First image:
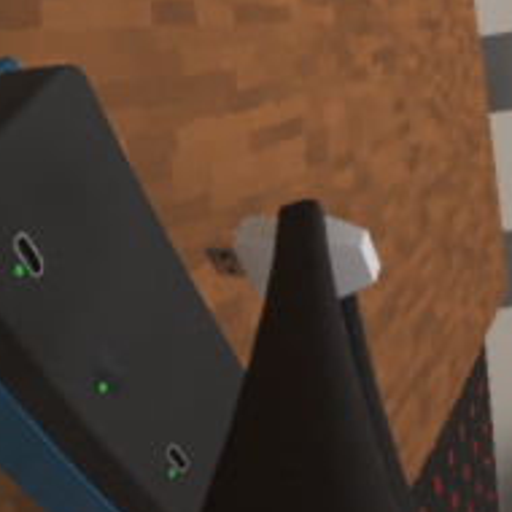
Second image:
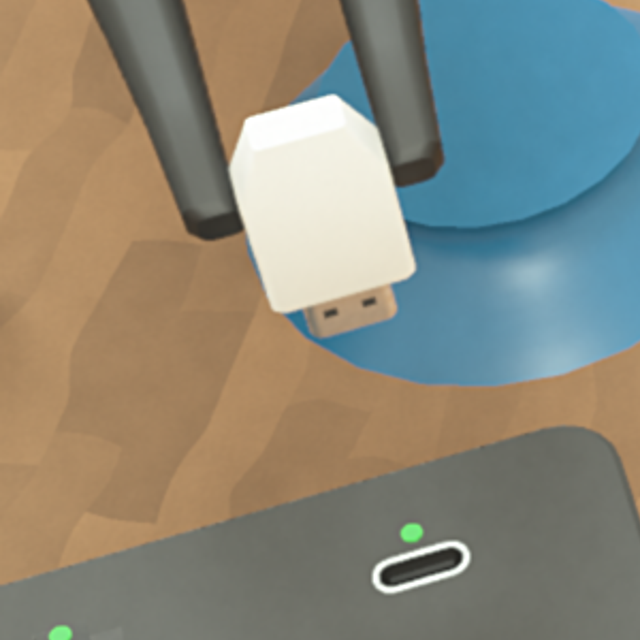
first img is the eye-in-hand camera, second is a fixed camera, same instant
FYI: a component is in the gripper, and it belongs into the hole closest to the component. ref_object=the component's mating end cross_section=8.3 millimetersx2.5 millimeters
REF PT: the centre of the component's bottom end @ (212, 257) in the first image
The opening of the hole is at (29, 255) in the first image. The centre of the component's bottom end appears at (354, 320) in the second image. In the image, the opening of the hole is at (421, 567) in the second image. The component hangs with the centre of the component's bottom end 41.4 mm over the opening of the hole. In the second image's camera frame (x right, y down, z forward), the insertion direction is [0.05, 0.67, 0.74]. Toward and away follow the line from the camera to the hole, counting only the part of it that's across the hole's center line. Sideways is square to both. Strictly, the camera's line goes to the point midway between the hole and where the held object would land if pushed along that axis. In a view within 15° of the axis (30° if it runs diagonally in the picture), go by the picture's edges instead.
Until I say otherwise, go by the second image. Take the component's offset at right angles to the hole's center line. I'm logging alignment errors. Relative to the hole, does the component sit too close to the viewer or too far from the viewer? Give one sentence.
It sits too close to the viewer.

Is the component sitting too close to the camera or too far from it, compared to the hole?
Too close

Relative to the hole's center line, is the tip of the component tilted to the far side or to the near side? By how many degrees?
0°

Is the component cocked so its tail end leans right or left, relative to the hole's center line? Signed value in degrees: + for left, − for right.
0

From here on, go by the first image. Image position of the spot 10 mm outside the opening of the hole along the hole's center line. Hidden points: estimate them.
(67, 258)

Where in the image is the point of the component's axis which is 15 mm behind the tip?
(295, 257)

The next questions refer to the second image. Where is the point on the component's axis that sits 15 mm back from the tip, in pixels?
(322, 216)

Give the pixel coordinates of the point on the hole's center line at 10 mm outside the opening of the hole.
(403, 509)

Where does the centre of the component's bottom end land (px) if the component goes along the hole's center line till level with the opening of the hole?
(429, 574)

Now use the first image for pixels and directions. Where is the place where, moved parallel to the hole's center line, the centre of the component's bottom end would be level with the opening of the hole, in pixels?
(30, 248)
